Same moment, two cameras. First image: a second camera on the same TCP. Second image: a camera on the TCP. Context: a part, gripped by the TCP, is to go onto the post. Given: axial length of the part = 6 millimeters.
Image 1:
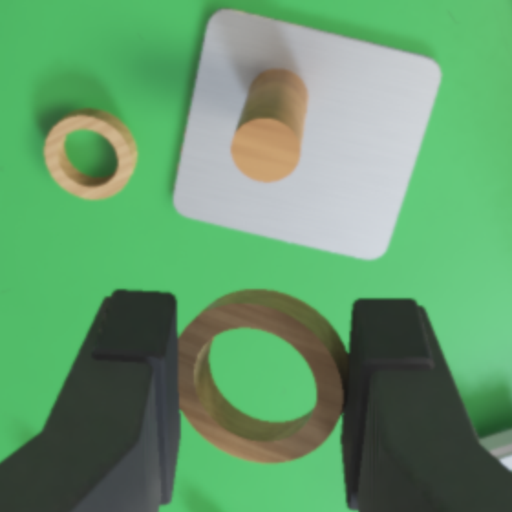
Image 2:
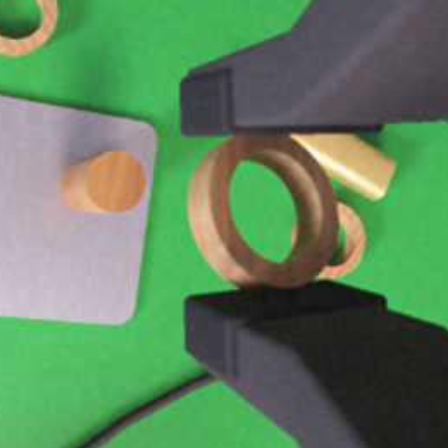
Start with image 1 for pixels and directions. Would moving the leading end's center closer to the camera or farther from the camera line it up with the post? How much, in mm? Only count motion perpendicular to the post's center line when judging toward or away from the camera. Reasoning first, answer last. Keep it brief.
Image 1: leading end at (267, 368), post at (265, 151)
Image 2: leading end at (253, 214), post at (116, 181)
Let g be the gap along the axis, d the offset away from image 1's camera, and s the offset to the right in image 1
s ≈ 7.5 mm
In image 1 it looks 30.6 mm out along the axis: 0.43 g + 0.9 d - 0.04 s = 30.6
In image 2 it looks 21.0 mm out along the axis: 0.26 g - 0.94 d - 0.21 s = 21.0
Solving: g = 77.3 mm, d = -2.6 mm
So: farther, 2.6 mm
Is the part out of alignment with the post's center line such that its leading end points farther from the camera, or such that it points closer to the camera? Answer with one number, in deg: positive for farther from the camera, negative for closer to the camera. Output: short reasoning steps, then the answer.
Leading end at (267, 368)
10 mm back along its center line: (244, 399)
If it were straight, that would be at (260, 414)
The difference has a component of 9.7 px closer to the camera
At about 5.39 px/mm, that's 9.7 / 5.39 = 1.8 mm
Its back end leans asin(1.8 / 10) = 10° that way, so its leading end points farther from the camera
So: 10
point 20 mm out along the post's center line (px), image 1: (255, 192)
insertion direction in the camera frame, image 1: [0.07, -0.34, 0.94]
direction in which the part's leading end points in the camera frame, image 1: [0.28, -0.11, 0.96]
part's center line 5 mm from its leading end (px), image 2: (272, 207)
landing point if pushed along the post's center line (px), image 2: (123, 212)
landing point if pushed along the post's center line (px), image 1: (300, 146)
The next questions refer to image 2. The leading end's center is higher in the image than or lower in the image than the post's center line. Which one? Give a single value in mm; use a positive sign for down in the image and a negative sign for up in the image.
7.8
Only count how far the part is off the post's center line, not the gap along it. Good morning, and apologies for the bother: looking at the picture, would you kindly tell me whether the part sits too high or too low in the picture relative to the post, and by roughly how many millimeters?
Too low, by 7.8 mm
